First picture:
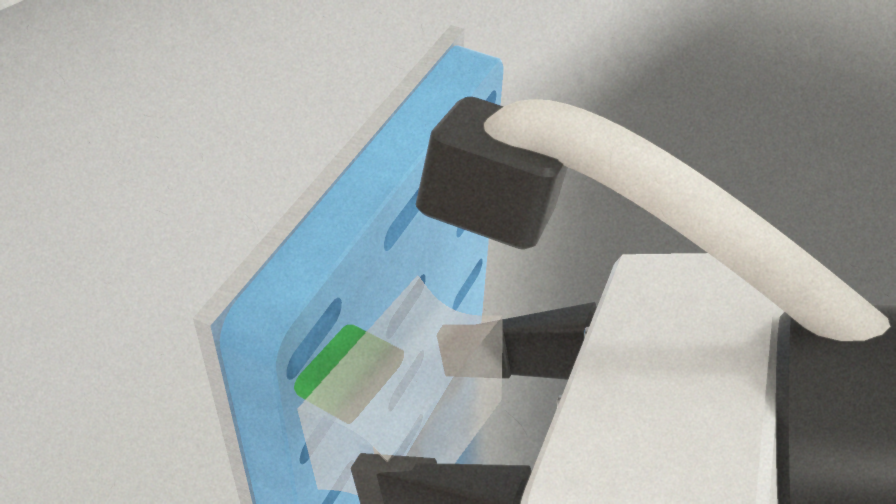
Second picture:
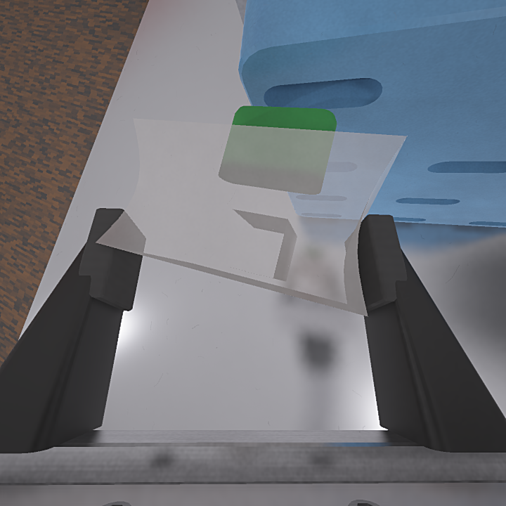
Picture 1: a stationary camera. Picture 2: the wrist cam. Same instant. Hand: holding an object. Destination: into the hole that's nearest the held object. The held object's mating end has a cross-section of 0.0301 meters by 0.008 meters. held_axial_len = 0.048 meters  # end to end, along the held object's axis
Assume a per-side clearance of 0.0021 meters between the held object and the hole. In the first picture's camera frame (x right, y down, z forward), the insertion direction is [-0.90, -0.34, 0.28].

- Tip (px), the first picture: (323, 357)
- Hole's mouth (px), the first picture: (315, 337)
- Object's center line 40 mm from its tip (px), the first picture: (428, 414)
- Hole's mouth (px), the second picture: (319, 96)
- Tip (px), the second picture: (284, 116)
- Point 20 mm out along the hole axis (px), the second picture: (312, 161)
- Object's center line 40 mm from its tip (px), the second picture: (249, 250)
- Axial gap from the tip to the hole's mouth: 9.0 mm
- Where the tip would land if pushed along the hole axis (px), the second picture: (287, 86)
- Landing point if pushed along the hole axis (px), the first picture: (298, 347)

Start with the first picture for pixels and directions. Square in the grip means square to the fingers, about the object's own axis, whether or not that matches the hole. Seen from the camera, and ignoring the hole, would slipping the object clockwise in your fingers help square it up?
Yes

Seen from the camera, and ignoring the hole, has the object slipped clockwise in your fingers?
No

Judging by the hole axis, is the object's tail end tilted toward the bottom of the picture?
Yes

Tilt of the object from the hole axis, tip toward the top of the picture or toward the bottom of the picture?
Up

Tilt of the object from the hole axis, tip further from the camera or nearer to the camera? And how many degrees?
Further, 7°

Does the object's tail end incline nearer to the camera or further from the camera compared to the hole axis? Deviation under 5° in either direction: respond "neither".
Nearer

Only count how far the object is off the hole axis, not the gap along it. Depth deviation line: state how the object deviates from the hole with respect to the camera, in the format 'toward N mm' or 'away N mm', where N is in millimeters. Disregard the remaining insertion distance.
toward 9.2 mm

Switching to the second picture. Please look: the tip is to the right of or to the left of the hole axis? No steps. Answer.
Left

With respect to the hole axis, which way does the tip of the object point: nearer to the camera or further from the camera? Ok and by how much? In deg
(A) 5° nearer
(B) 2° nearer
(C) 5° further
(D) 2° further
D

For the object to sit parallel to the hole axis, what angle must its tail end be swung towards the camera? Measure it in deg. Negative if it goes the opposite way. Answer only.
-2
